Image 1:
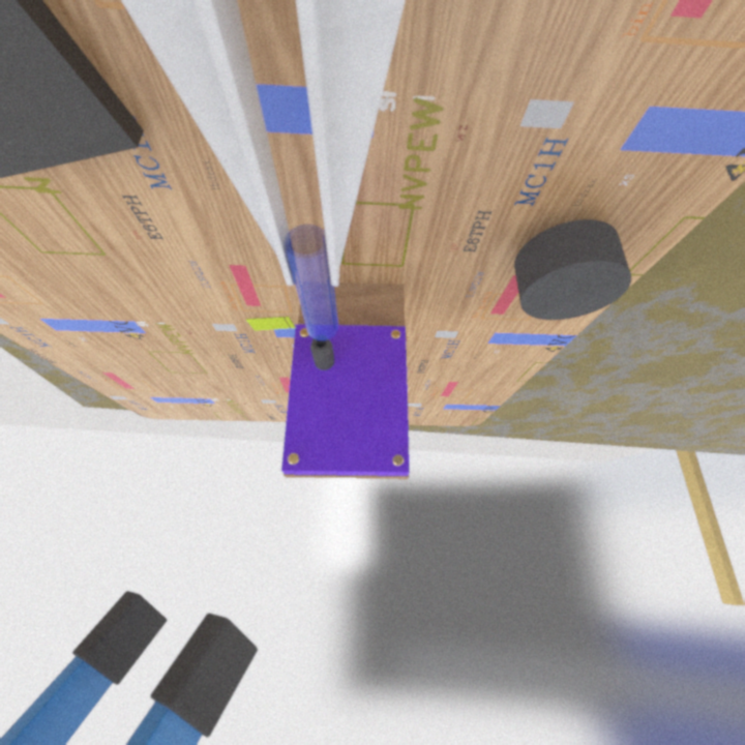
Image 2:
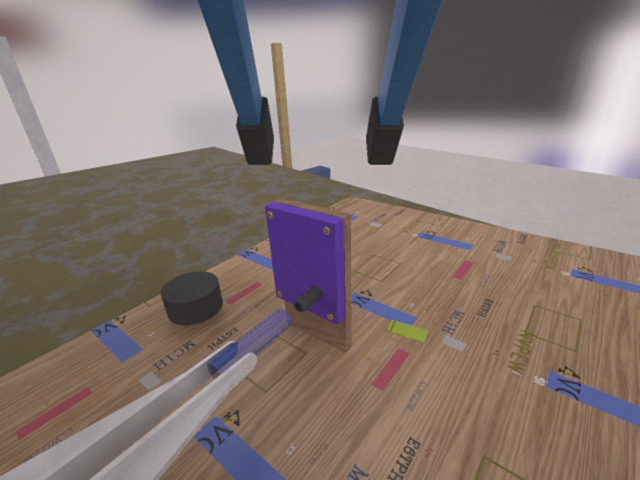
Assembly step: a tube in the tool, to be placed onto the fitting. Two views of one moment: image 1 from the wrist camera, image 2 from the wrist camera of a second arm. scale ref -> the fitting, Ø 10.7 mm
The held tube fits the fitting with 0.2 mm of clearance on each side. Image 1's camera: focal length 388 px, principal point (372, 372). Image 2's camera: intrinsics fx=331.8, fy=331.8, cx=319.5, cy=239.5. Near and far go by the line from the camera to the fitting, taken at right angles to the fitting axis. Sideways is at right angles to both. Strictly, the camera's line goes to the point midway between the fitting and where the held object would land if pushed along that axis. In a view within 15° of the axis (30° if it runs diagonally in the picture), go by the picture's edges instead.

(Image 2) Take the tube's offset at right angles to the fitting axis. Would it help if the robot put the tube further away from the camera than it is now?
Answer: No
